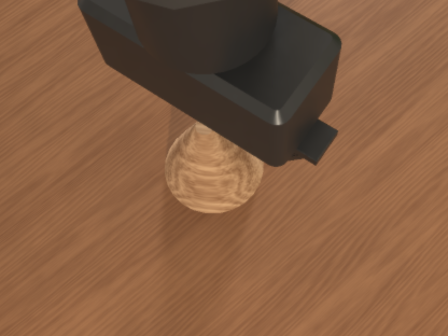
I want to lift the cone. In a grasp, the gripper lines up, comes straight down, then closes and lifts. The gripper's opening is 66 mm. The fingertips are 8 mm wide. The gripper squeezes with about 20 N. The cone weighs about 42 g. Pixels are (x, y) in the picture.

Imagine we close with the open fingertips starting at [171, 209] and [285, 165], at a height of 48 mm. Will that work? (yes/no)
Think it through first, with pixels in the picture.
Way in: clear.
Between the pads: nothing. They close 20 mm to the side of it.
Answer: no
